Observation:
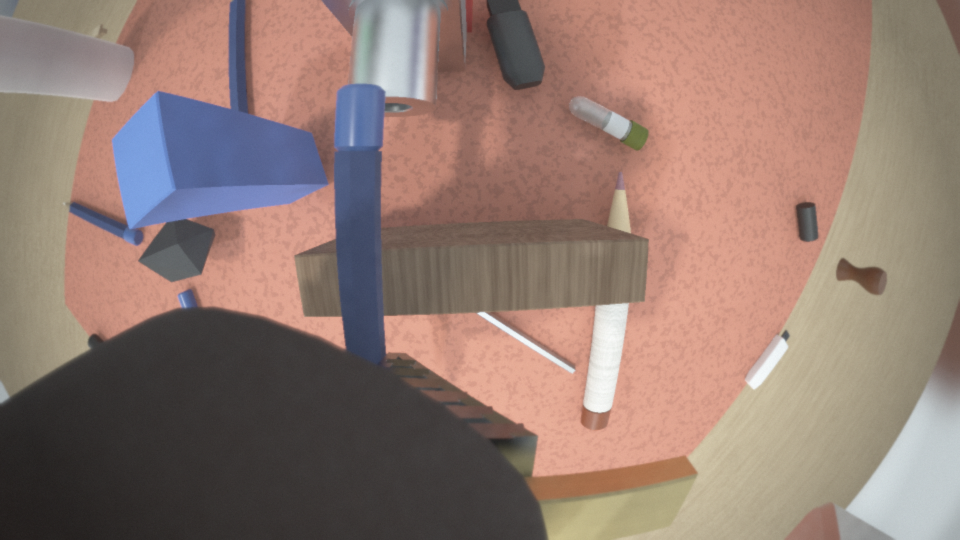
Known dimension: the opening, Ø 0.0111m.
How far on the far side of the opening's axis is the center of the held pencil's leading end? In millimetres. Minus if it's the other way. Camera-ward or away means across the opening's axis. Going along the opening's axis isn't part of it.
-22.4
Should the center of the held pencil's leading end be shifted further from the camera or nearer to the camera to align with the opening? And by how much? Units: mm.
22.4 mm further
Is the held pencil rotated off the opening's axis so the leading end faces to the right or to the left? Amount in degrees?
1° right
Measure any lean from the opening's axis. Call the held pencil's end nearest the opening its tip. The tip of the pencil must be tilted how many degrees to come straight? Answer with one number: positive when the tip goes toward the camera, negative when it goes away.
-6°
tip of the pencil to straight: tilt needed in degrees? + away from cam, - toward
+6°
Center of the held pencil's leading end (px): (361, 87)
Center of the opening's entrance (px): (391, 108)
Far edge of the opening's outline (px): (390, 112)
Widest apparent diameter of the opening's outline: 40 px
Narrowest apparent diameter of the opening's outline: 9 px
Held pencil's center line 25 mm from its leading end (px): (358, 200)
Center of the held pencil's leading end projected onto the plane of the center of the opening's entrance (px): (361, 84)
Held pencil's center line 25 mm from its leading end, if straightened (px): (358, 201)
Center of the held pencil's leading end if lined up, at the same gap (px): (391, 110)
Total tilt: 6°
